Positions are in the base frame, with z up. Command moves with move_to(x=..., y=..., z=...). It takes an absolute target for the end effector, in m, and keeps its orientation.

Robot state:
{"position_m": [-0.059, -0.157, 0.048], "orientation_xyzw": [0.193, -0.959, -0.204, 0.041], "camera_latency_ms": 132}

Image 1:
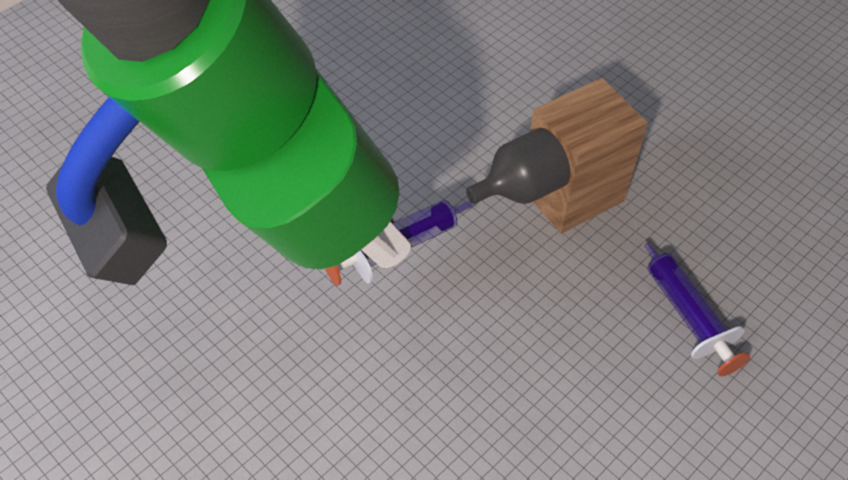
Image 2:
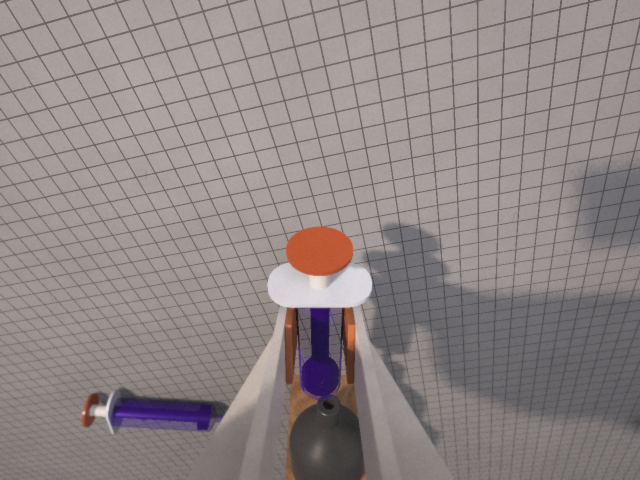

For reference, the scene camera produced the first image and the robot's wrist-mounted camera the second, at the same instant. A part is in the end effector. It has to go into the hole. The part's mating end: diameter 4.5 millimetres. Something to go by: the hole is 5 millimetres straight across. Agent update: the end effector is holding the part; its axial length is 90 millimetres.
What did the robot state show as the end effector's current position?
[-0.059, -0.157, 0.048]
